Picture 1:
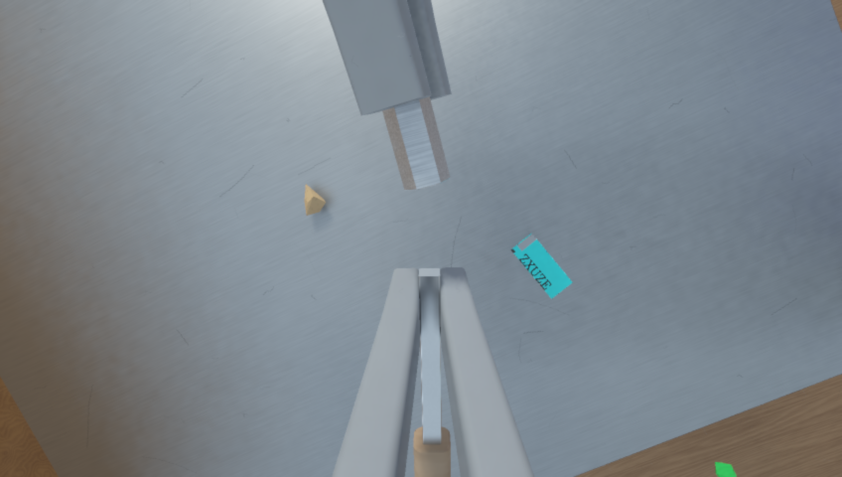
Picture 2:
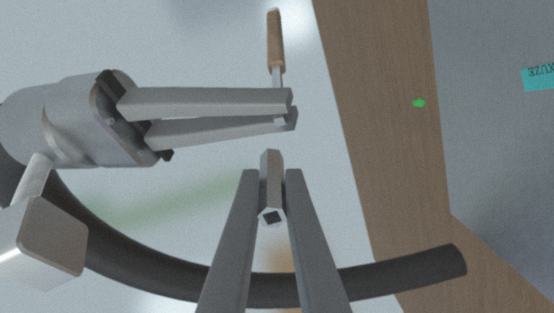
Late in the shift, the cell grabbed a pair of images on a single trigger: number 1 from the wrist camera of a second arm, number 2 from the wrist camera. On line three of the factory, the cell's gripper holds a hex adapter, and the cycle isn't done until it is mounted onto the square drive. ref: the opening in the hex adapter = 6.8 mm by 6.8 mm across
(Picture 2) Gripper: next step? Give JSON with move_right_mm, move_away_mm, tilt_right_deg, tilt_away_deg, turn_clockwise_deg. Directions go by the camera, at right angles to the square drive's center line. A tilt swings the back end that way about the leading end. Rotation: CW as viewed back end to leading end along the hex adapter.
{"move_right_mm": 5.4, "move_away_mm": -1.3, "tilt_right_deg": 0, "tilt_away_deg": 15, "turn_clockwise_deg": 4}

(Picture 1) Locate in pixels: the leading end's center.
(427, 184)

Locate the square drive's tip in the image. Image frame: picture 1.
(429, 272)

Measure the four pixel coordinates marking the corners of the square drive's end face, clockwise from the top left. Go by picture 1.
(419, 268), (439, 268), (440, 275), (418, 276)

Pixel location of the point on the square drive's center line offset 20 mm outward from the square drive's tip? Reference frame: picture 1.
(428, 207)

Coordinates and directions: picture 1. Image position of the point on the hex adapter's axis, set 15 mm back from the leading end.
(413, 130)

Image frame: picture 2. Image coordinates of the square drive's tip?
(279, 122)

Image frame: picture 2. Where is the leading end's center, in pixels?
(271, 157)

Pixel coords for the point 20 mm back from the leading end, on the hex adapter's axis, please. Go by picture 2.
(271, 179)

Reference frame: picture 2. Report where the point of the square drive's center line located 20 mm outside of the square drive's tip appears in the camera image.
(280, 145)

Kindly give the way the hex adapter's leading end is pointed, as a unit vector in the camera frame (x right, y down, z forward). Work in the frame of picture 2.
[-0.02, -0.54, 0.84]

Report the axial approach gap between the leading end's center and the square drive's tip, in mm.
28

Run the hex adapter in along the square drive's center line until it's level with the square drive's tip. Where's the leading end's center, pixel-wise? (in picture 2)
(270, 124)

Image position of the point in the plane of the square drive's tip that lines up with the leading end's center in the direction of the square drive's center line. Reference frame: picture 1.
(429, 279)

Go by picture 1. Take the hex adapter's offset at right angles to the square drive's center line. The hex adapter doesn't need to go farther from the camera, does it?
Yes, it does.

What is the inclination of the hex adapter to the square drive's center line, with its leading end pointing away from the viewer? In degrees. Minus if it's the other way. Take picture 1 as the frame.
-4

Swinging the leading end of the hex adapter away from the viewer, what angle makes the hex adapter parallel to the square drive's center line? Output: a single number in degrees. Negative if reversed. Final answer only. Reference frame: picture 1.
4
